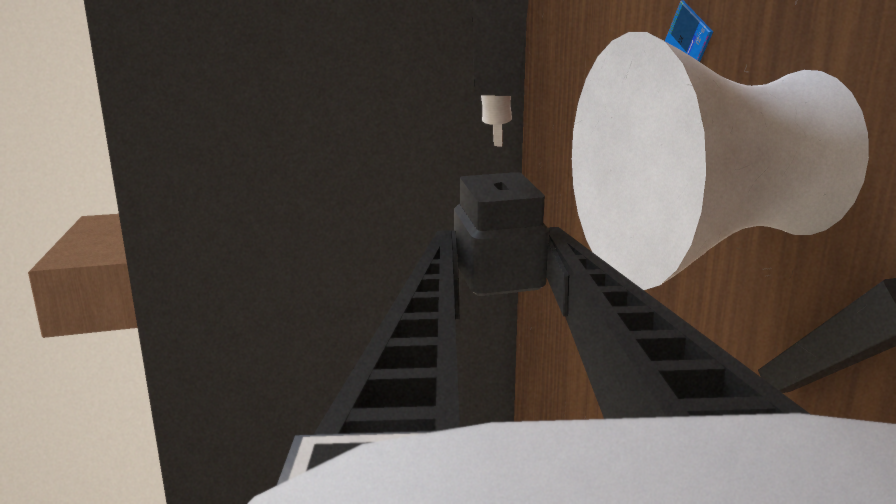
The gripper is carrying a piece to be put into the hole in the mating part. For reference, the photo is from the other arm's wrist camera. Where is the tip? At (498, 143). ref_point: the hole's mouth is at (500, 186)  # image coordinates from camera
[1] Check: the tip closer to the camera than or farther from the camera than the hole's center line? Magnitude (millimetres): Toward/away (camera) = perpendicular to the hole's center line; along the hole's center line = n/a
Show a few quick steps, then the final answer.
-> Tip at (498, 143), hole at (500, 186)
Gap along the axis ≈ 9.7 mm
Pushed straight in, it lands at (497, 182)
Its miss has a component of 4.1 px farther from the camera
Scale that way ≈ 1.32 px/mm
Offset = 4.1 / 1.32 = 3.1 mm
So: farther, 3.1 mm

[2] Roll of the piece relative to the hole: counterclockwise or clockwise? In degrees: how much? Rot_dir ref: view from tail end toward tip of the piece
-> clockwise, 14°

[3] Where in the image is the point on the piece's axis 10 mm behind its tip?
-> (496, 102)

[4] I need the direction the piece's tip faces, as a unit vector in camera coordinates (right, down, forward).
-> [0.08, 0.88, 0.47]

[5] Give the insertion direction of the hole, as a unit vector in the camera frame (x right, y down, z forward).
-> [0.01, 0.91, 0.41]

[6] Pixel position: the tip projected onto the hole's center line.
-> (501, 147)

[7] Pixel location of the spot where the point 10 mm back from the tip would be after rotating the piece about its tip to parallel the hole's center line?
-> (499, 101)
